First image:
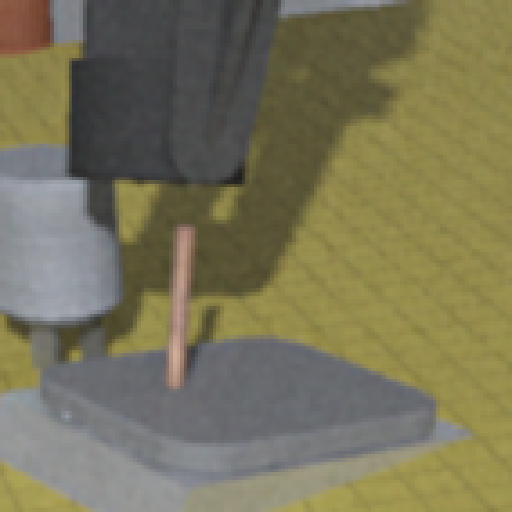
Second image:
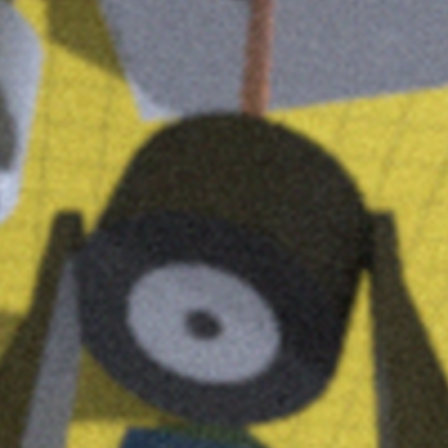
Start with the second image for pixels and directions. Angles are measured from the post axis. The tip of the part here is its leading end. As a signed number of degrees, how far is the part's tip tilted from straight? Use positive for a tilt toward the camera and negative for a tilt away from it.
-3°

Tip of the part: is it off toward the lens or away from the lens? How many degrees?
Away from the lens, 3°

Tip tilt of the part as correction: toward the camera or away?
As correction, the tip should be tilted 3° toward the camera.

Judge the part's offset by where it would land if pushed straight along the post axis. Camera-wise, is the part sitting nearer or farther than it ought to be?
farther

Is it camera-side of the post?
No.

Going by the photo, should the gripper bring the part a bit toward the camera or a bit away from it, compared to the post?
A bit toward the camera, 7.1 mm.

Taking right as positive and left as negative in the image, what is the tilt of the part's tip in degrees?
11°

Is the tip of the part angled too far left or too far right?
Too far right
